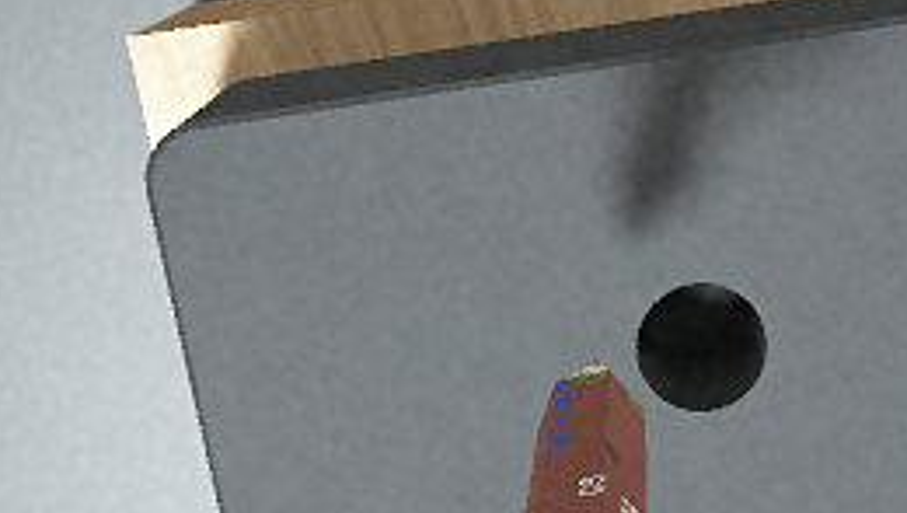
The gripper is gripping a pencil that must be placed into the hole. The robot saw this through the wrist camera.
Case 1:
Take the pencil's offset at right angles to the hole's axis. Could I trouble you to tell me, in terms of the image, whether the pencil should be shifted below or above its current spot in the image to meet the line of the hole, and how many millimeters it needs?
Below, 4 mm
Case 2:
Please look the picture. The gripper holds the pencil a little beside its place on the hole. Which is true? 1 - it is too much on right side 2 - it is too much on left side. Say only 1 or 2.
2
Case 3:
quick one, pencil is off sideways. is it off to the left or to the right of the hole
to the left
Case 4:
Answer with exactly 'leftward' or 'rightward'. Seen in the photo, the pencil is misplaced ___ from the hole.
leftward
